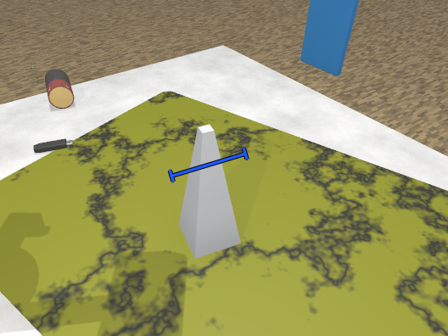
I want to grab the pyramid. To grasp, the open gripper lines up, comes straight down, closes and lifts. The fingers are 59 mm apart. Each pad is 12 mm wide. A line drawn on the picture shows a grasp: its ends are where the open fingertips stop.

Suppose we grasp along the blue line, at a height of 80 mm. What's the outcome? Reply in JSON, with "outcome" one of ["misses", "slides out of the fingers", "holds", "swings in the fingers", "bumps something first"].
{"outcome": "holds"}
